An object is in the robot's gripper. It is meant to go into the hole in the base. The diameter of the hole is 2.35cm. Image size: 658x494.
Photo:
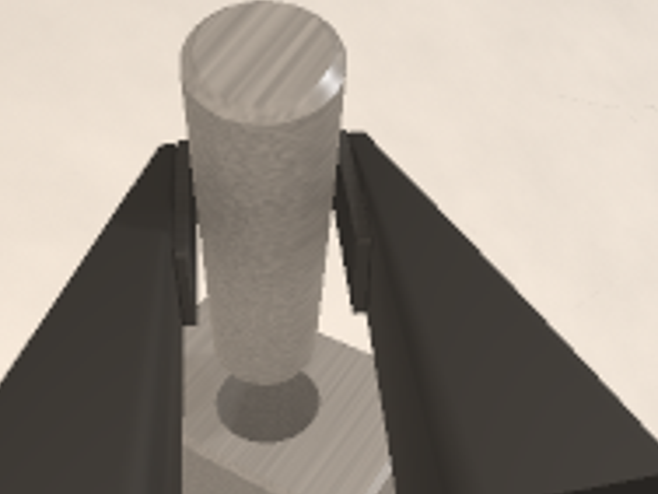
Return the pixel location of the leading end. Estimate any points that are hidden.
(264, 340)
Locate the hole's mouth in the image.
(267, 401)
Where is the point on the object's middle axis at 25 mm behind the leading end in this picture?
(264, 289)
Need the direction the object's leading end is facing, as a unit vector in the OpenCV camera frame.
[0.07, 0.65, 0.75]
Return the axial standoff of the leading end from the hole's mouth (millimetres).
13
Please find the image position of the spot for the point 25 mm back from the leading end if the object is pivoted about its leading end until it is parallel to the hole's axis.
(260, 259)
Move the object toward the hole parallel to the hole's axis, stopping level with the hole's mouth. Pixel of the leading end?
(266, 376)
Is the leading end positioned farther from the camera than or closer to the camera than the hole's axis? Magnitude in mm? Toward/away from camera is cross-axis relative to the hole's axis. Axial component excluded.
7 mm farther
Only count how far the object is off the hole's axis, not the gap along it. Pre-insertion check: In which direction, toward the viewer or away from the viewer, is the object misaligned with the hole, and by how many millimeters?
Away from the viewer, 7 mm
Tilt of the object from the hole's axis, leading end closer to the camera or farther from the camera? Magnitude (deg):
18° farther
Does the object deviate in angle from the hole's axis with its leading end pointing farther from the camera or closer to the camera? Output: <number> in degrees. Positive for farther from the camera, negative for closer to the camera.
+18
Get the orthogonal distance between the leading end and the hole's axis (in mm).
7
